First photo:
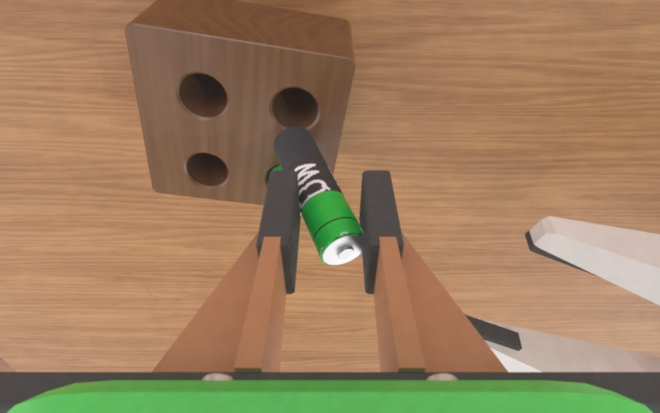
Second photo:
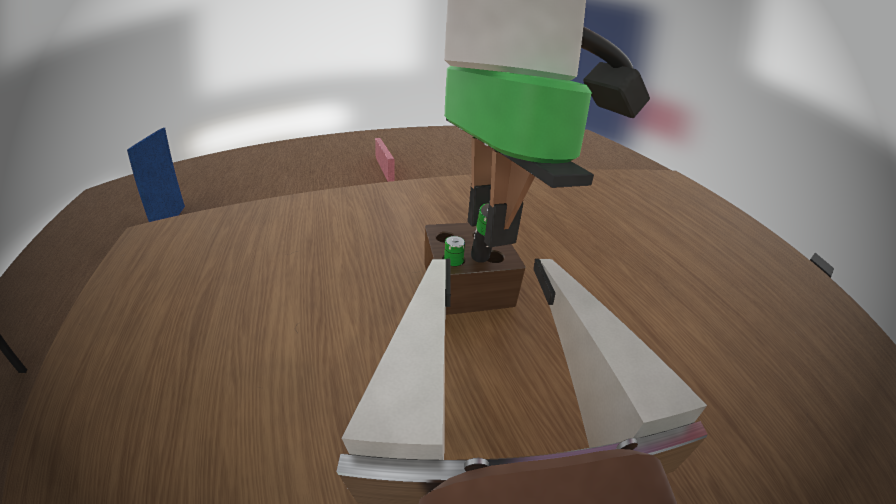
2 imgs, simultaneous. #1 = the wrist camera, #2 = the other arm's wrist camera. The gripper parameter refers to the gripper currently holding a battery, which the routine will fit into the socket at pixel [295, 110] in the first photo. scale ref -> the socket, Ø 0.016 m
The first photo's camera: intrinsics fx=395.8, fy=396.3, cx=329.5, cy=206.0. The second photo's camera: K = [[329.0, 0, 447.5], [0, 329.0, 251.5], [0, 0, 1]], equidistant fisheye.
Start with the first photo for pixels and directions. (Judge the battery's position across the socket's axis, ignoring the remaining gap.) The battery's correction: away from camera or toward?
Toward the camera.
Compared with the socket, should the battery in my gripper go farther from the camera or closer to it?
It should go closer to the camera.
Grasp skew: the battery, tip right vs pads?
No
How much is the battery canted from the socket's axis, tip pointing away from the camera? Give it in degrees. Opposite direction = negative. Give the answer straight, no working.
-3.5
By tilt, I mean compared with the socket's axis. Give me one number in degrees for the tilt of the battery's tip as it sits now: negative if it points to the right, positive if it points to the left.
+21.4°
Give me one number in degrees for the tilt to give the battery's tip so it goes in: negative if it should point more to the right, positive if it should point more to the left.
-21.4°
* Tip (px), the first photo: (292, 142)
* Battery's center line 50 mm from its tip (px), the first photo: (344, 250)
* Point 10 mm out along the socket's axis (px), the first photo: (292, 125)
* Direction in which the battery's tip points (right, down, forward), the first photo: [-0.35, -0.71, 0.62]
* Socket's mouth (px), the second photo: (493, 256)
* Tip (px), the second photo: (480, 254)
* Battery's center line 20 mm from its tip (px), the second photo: (484, 239)
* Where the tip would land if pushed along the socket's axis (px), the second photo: (479, 257)
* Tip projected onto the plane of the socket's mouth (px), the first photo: (293, 138)
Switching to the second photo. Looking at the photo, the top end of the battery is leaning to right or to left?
right
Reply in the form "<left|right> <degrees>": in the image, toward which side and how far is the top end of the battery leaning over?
right 4.3
